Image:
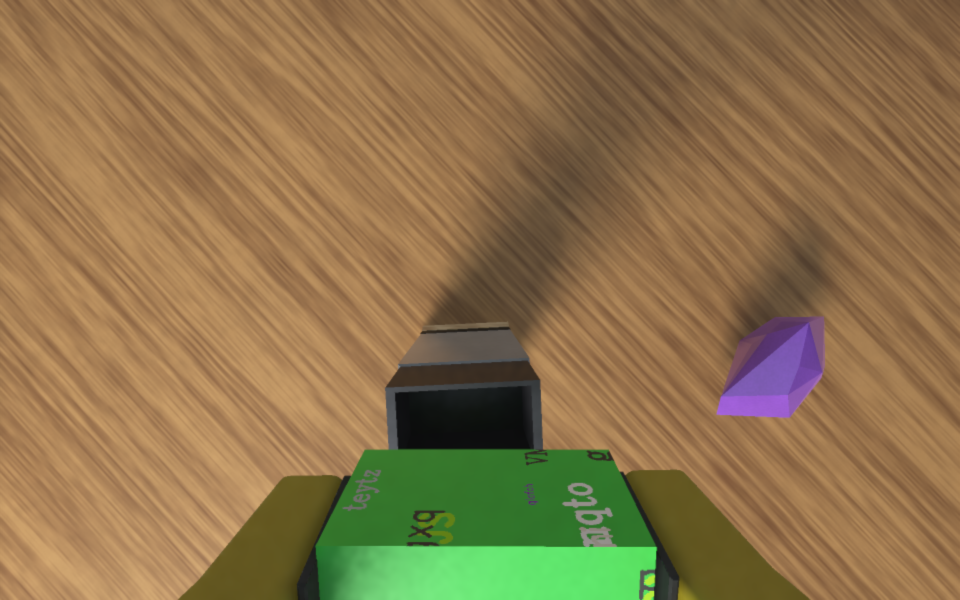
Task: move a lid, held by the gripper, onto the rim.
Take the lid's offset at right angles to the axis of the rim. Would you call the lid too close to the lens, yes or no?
No
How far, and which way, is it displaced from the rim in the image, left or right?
3.4 mm right
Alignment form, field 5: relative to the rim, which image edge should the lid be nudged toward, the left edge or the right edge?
Left edge
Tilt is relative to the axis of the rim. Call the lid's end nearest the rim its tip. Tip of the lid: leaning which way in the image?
Right
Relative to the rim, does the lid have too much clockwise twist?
Yes.
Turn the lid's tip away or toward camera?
away
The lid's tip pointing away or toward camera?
toward
